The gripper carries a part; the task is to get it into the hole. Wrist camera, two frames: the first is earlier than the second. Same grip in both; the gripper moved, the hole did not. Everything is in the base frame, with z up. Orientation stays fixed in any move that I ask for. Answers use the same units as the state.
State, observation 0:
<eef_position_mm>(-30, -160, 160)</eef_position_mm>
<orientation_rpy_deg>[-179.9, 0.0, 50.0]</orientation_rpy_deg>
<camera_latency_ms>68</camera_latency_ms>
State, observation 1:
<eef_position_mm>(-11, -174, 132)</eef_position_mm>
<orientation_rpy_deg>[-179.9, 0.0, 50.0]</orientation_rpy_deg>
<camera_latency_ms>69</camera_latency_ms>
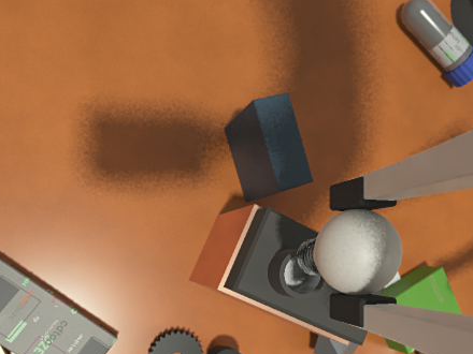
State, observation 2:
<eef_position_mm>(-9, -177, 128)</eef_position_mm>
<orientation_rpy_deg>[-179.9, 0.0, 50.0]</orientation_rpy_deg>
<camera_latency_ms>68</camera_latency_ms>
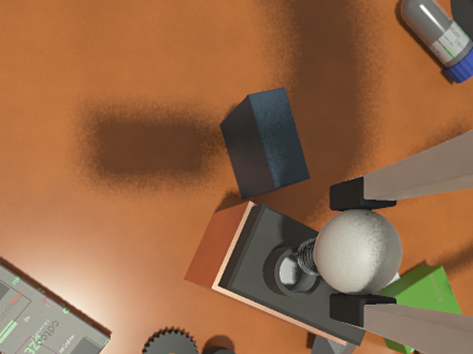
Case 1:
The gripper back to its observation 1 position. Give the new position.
(-11, -174, 132)
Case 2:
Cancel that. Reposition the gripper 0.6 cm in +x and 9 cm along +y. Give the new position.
(-3, -87, 128)
